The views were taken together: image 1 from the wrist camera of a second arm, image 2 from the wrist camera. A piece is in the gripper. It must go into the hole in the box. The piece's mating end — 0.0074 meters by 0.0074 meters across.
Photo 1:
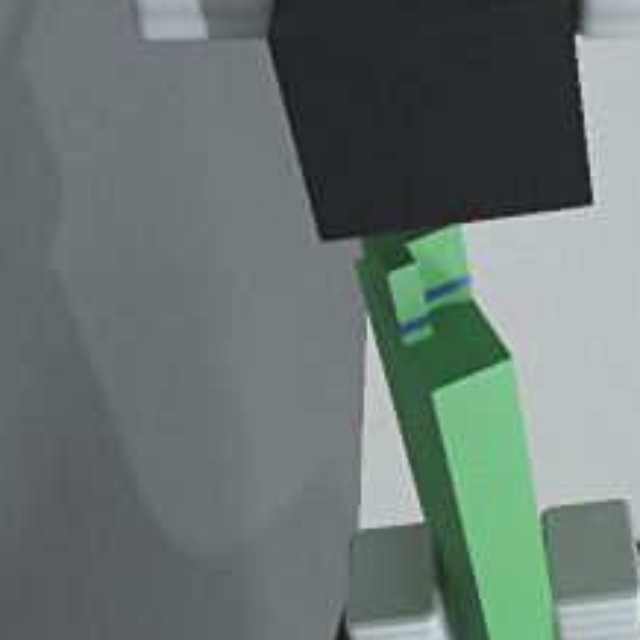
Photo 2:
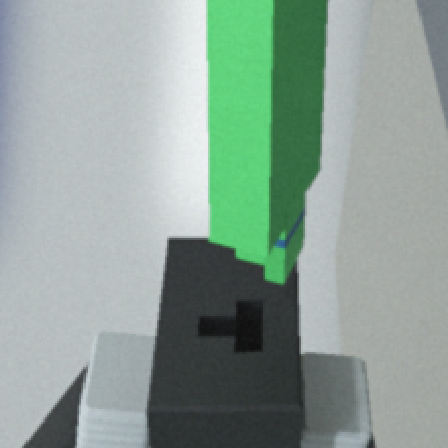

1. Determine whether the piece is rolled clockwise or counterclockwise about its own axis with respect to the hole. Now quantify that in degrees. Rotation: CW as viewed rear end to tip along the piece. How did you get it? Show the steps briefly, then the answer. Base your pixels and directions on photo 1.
Across its tip, its midline runs from (370, 248) to (454, 215)
Matched to the hole, that would run from (367, 237) to (457, 225)
So it's rolled about 22° clockwise
Final answer: 22 deg clockwise
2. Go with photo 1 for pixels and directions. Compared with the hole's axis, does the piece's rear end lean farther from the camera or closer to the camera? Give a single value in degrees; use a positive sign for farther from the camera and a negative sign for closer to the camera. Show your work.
Tip at (412, 231)
50 mm back along its center line: (490, 581)
If it were straight, that would be at (496, 621)
The difference has a component of 38.8 px farther from the camera
At about 7.67 px/mm, that's 38.8 / 7.67 = 5.1 mm
Its rear end leans asin(5.1 / 50) = 6° that way, so its tip points closer to the camera
Final answer: 6
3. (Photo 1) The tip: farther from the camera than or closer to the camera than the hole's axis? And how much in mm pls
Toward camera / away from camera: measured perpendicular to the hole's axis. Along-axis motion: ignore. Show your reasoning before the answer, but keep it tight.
Photo 1: tip at (412, 231), hole at (450, 133)
Photo 2: tip at (266, 259), hole at (230, 326)
Let g be the gap along the axis, d the offset away from photo 1's camera, and s the offset to the right in photo 1
s ≈ -4.4 mm
In photo 1 it looks 7.2 mm out along the axis: 0.86 g - 0.52 d - 0.01 s = 7.2
In photo 2 it looks 7.9 mm out along the axis: 0.64 g + 0.76 d + 0.12 s = 7.9
Solving: g = 10.0 mm, d = 2.7 mm
Final answer: 2.7 mm farther
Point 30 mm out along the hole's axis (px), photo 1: (503, 421)
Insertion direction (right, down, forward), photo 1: [-0.15, -0.79, -0.59]
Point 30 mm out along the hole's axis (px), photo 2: (226, 146)
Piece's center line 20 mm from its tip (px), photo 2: (269, 124)
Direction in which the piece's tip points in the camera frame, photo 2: [-0.04, 0.87, 0.48]
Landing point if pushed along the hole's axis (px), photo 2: (266, 312)
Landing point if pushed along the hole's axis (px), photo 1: (390, 127)
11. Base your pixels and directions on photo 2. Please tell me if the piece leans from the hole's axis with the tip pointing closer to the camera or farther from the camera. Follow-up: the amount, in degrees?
6 deg closer
